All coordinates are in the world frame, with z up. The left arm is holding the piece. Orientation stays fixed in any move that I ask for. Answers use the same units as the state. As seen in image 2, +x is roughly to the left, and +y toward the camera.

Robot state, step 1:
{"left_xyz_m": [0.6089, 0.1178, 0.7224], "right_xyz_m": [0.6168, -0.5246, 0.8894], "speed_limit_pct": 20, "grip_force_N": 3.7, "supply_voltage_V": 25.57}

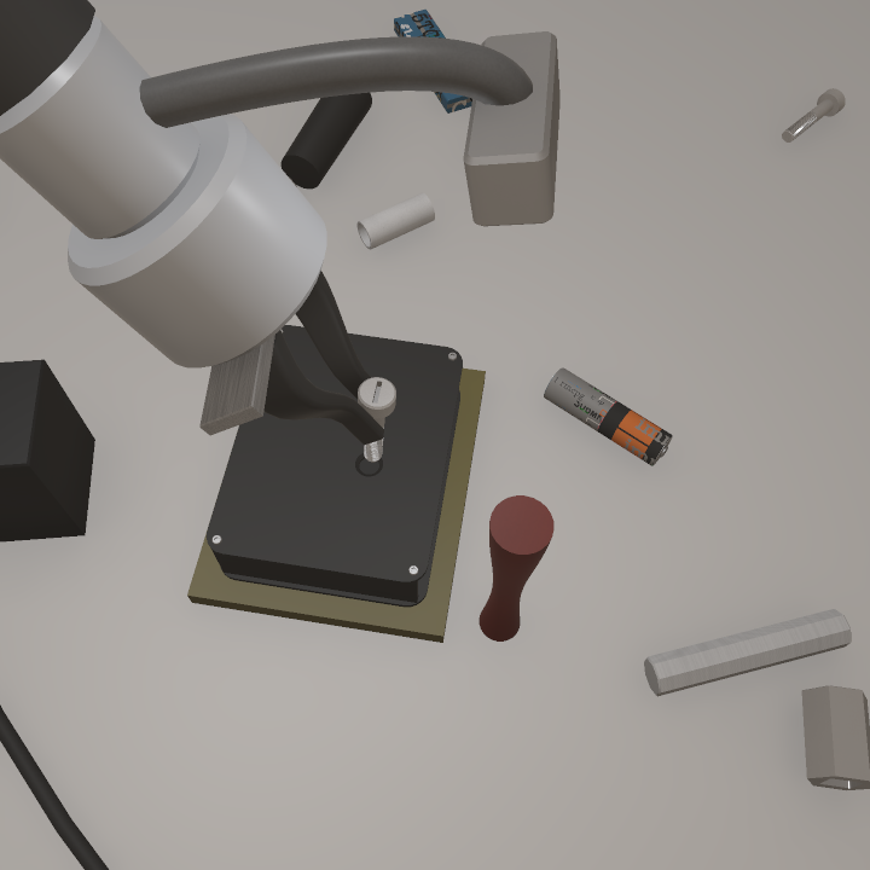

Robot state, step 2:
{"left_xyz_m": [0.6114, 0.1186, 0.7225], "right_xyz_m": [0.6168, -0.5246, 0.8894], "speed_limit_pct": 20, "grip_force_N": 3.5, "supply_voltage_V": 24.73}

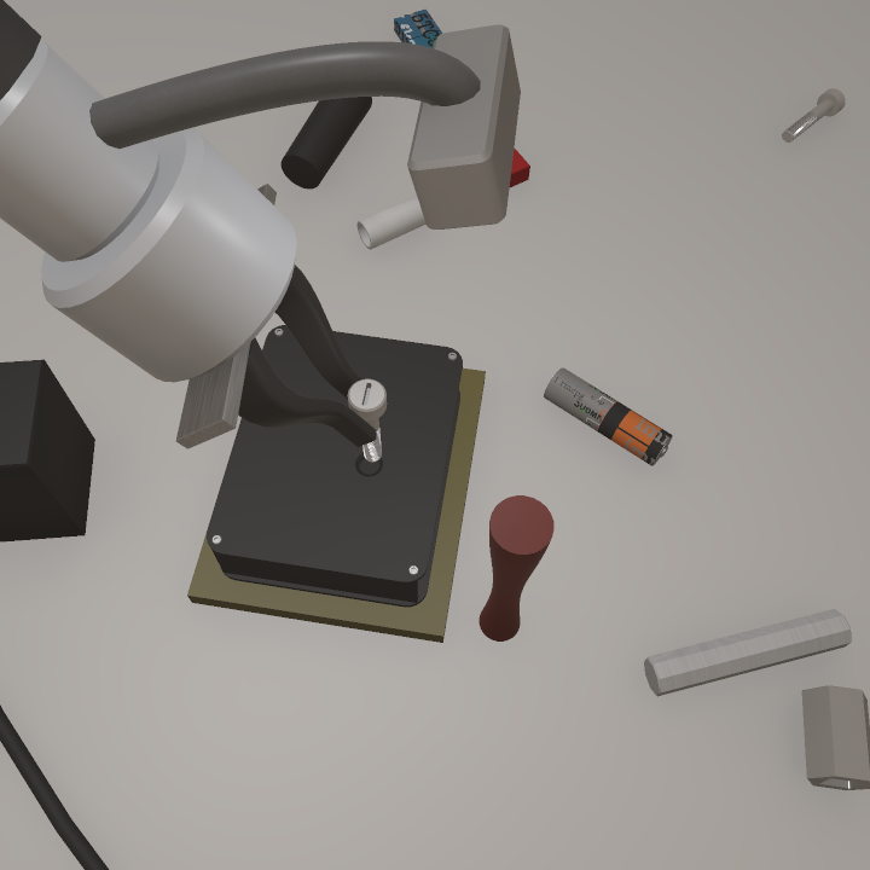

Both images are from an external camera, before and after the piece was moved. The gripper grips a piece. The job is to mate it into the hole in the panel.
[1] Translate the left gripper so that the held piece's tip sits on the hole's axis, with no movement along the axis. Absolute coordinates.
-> [0.6135, 0.1186, 0.7225]
